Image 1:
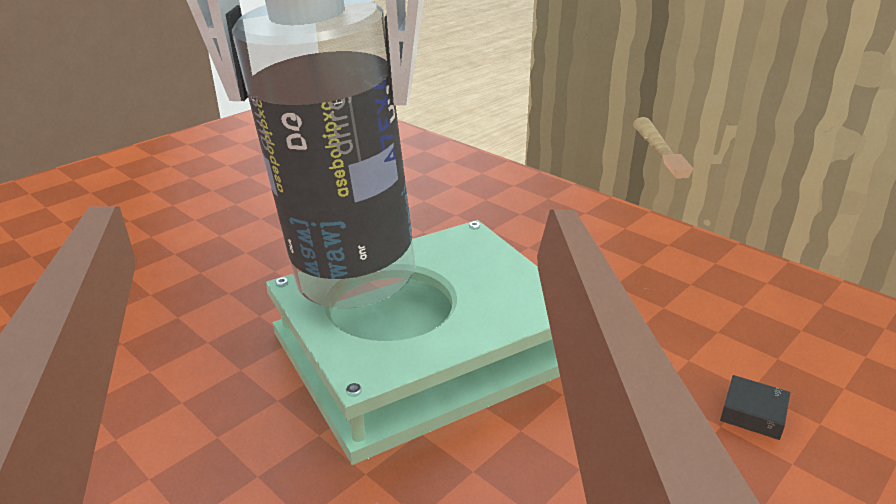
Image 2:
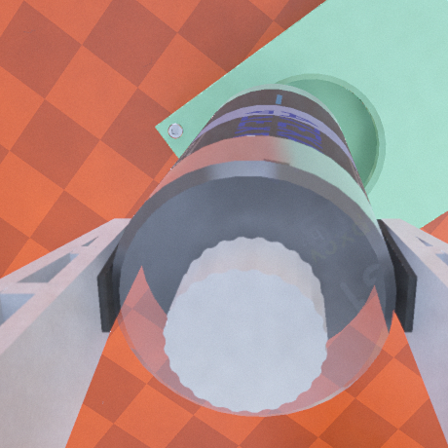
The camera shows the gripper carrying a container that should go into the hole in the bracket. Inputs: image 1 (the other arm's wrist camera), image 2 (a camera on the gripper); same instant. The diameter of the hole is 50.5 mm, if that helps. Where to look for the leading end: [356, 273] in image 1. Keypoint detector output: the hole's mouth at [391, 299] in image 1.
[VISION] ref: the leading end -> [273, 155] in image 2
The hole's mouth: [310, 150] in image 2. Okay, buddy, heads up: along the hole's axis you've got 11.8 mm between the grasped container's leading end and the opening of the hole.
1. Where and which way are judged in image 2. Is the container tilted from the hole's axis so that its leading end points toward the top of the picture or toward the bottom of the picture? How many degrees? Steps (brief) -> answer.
Leading end at [273, 155]
50 mm back along its center line: [266, 202]
If it were straight, that would be at [278, 190]
The difference has a component of 12.0 px toward the bottom of the picture
At about 3.78 px/mm, that's 12.0 / 3.78 = 3.2 mm
Its tail end leans asin(3.2 / 50) = 4° that way, so its leading end points toward the top of the picture
Answer: Up, 4°
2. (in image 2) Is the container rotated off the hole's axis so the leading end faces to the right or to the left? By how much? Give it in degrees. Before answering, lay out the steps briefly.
Leading end at [273, 155]
50 mm back along its center line: [266, 202]
If it were straight, that would be at [278, 190]
The difference has a component of 12.5 px to the left
At about 3.9 px/mm, that's 12.5 / 3.9 = 3.2 mm
Its tail end leans asin(3.2 / 50) = 4° that way, so its leading end points to the right
Answer: Right, 4°
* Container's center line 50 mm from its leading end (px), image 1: [335, 163]
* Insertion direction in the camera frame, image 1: [0.01, 0.85, 0.52]
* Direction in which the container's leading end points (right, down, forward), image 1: [0.08, 0.82, 0.57]
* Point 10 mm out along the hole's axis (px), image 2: [312, 155]
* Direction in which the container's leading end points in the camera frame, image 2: [0.06, -0.31, 0.95]
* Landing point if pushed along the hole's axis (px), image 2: [272, 149]
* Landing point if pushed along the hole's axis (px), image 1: [358, 297]
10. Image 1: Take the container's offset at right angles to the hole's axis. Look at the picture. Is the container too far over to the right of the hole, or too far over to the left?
left
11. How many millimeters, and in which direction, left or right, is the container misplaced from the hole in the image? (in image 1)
13.2 mm, left
